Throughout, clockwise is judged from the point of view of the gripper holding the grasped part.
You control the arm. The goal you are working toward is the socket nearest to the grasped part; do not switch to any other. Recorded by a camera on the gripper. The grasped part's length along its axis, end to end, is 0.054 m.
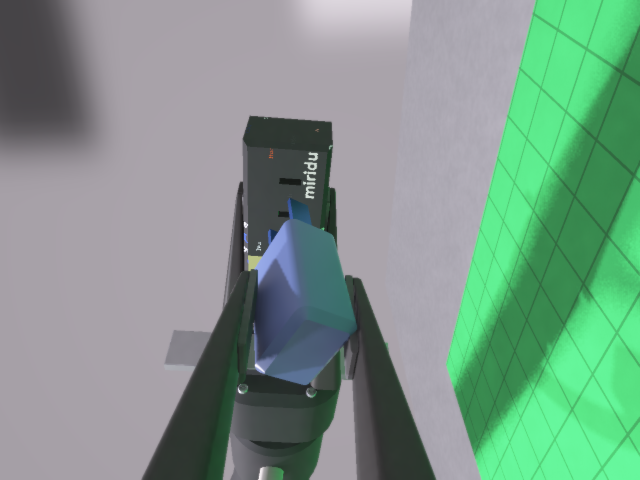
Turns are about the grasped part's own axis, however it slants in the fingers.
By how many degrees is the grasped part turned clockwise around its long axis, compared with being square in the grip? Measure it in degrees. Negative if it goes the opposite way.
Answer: +27
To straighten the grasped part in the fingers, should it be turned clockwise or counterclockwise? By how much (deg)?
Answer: 27° counterclockwise
